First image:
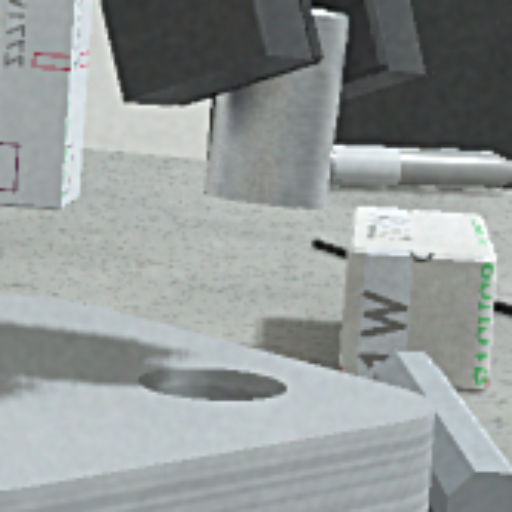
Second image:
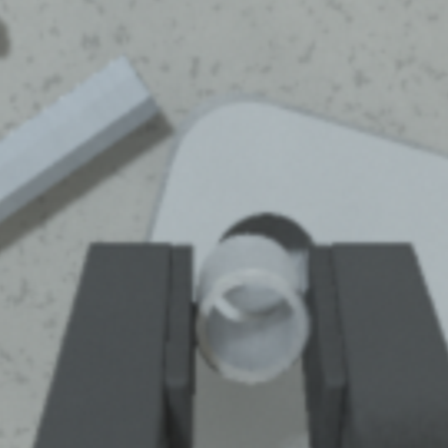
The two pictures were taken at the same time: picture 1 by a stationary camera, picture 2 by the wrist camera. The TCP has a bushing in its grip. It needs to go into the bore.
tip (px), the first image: x=264, y=200
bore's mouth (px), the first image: x=212, y=383
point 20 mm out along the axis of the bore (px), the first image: x=225, y=194
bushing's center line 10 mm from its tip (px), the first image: x=276, y=107
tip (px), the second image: x=247, y=284
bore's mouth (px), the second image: x=265, y=266
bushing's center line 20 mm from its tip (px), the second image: x=251, y=326
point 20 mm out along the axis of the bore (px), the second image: x=282, y=303
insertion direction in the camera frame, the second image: [-0.07, -0.31, 0.95]
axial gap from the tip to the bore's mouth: 19 mm
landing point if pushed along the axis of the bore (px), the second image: x=235, y=251
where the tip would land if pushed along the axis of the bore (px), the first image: x=252, y=380

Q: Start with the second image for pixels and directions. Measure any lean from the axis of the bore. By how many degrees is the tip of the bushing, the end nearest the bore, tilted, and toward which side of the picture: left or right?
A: 4° to the right

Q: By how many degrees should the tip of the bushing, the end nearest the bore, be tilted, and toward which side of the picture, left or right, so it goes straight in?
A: 4° to the left

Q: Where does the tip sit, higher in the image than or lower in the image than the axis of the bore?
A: higher

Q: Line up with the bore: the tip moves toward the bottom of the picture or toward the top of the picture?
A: down

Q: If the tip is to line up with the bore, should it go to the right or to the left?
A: right

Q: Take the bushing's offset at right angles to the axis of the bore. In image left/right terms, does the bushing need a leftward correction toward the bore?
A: No

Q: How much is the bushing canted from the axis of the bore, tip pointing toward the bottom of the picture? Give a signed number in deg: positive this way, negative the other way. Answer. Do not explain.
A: 2

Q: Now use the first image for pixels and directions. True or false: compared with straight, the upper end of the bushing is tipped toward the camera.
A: False

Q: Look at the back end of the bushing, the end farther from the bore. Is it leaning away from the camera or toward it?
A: Away
